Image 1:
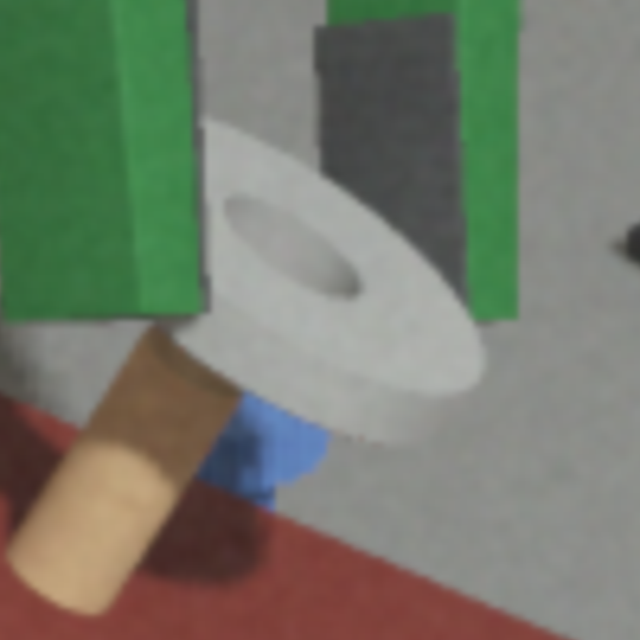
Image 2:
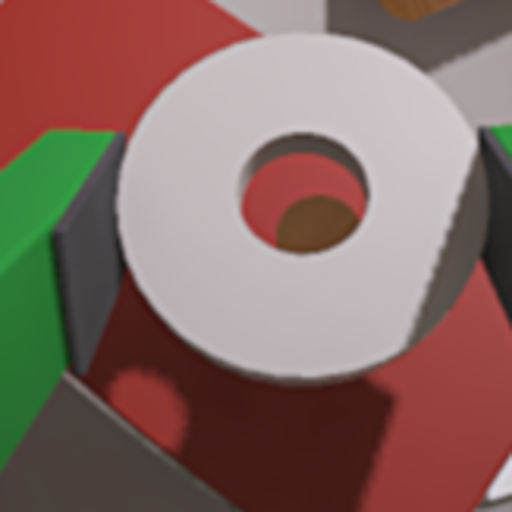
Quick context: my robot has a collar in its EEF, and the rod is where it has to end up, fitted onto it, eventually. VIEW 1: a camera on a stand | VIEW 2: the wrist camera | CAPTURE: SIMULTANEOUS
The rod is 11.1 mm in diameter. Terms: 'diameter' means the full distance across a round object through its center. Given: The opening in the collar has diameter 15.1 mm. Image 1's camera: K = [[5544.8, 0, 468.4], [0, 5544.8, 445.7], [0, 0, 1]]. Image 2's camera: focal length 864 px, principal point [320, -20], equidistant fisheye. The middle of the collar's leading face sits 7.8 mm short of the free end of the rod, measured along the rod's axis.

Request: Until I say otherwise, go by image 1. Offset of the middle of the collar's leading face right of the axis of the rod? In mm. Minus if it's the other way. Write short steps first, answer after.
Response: Leading end at [256, 300], rod at [195, 361]
Gap along the axis ≈ 7.8 mm
Pushed straight on, it lands at [213, 366]
Its miss has a component of 18.1 px right
Scale that way ≈ 10.78 px/mm
Offset = 18.1 / 10.78 = 1.7 mm
So: 1.7
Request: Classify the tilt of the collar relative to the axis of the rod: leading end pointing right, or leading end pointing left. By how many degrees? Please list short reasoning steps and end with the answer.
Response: Leading end at [256, 300]
10 mm back along its center line: [313, 216]
If it were straight, that would be at [311, 213]
The difference has a component of 3.2 px right
At about 10.89 px/mm, that's 3.2 / 10.89 = 0.3 mm
Its rear end leans asin(0.3 / 10) = 2° that way, so its leading end points left
So: 2° left
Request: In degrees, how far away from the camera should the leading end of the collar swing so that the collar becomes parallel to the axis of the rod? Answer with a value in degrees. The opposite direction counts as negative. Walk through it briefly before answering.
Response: Leading end at [256, 300]
10 mm back along its center line: [313, 216]
If it were straight, that would be at [311, 213]
The difference has a component of 0.7 px closer to the camera
At about 3.43 px/mm, that's 0.7 / 3.43 = 0.2 mm
Its rear end leans asin(0.2 / 10) = 1° that way, so its leading end points farther from the camera
So: -1
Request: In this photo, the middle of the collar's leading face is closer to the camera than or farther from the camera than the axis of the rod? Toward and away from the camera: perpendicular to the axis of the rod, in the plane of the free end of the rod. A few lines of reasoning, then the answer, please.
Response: Image 1: leading end at [256, 300], rod at [195, 361]
Image 2: leading end at [303, 211], rod at [319, 235]
Let g be the gap along the axis, d the offset away from image 1's camera, and s the offset to the right in image 1
s ≈ 1.7 mm
In image 1 it looks 7.8 mm out along the axis: 0.94 g + 0.35 d = 7.8
In image 2 it looks -2.0 mm across the axis (right is positive): -0.85 d - 0.53 s = -2.0
Solving: g = 7.8 mm, d = 1.3 mm
So: farther
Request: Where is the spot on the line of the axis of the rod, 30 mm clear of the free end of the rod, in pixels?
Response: [361, 100]
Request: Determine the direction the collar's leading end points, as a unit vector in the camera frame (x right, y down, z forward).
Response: [-0.54, 0.76, 0.35]
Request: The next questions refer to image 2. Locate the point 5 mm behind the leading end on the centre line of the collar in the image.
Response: [303, 196]
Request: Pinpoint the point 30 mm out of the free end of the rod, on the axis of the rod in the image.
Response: [322, 147]
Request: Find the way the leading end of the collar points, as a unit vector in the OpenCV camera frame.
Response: [-0.01, 0.58, 0.82]
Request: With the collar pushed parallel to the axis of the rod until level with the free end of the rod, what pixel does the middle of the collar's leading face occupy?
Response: [303, 229]
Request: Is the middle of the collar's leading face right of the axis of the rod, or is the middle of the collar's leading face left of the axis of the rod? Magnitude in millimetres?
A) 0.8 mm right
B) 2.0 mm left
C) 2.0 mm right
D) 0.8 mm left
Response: B
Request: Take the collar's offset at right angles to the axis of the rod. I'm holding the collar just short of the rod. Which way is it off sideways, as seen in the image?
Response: Left.
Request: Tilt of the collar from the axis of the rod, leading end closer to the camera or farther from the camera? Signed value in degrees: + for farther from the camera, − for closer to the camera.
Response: -2
